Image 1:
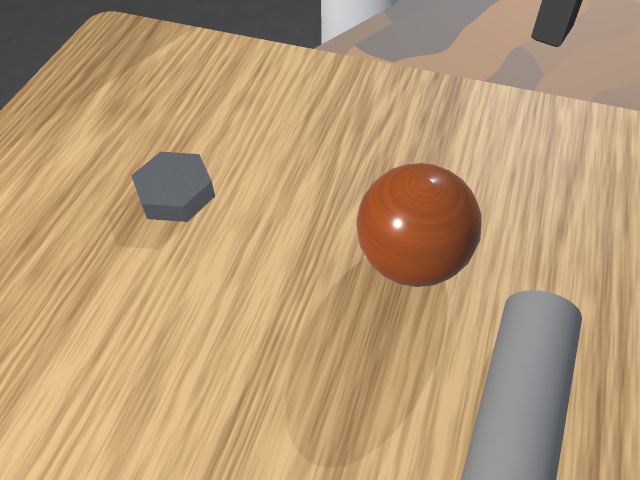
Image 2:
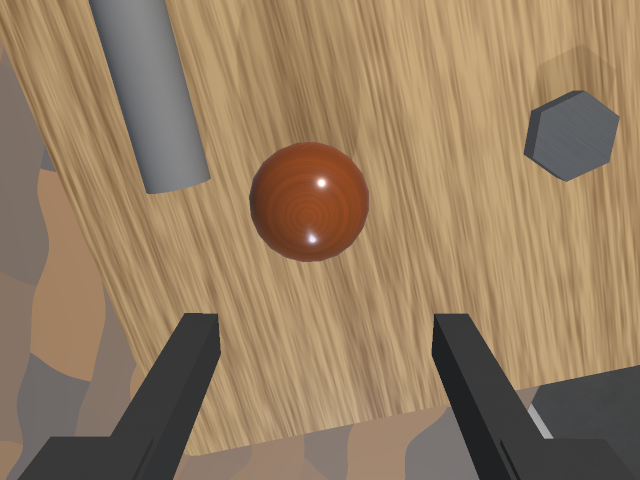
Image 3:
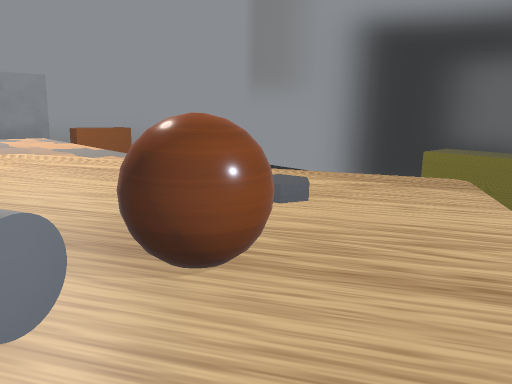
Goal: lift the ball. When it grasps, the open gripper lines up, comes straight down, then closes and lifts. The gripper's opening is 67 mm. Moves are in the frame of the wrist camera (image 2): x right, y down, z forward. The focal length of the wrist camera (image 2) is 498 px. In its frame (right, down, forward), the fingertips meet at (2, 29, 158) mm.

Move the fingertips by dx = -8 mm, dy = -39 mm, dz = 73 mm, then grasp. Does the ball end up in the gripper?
No

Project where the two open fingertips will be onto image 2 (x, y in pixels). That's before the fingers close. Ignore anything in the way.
(234, 218) and (378, 218)

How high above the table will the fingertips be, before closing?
61 mm
